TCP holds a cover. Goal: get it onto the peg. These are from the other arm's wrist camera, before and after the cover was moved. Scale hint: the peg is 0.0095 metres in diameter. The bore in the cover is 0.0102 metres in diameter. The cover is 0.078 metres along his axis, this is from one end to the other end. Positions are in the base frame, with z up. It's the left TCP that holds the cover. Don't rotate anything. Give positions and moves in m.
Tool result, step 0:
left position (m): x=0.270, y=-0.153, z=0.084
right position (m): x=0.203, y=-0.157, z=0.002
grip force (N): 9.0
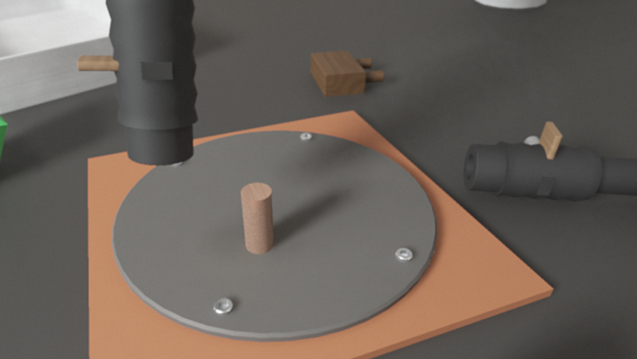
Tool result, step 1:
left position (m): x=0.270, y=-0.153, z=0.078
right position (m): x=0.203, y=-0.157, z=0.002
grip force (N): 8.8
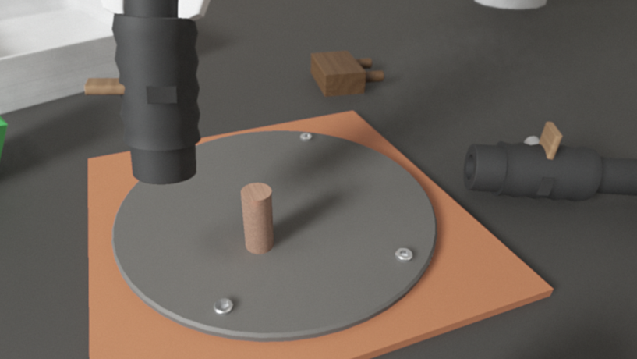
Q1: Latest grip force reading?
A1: 8.8 N
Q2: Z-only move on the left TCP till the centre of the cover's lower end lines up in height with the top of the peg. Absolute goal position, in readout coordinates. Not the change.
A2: x=0.270, y=-0.153, z=0.071
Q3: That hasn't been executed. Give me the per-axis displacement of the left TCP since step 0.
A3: x=0.000, y=0.000, z=-0.006
